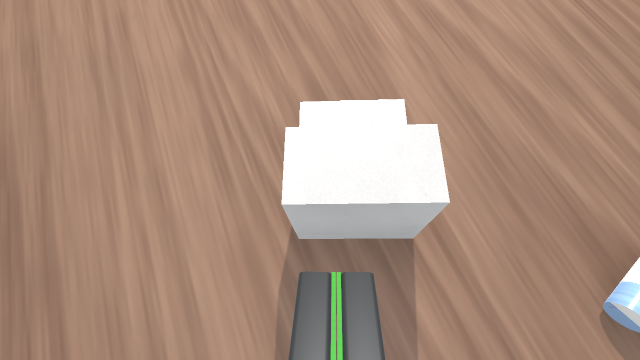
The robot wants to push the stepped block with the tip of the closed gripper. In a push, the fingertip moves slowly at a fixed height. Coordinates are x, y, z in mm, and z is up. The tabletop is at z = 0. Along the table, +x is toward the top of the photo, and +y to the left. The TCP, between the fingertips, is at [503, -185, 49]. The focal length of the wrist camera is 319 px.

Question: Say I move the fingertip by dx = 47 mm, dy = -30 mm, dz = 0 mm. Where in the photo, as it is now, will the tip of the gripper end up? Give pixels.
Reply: [413, 156]

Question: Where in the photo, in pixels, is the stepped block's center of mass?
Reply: [356, 175]

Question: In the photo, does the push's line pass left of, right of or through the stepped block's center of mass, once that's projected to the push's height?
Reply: Right of it

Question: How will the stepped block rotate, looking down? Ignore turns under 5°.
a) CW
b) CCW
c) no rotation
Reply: b

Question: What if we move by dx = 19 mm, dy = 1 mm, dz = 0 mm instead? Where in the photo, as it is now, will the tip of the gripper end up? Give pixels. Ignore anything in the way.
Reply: [333, 231]
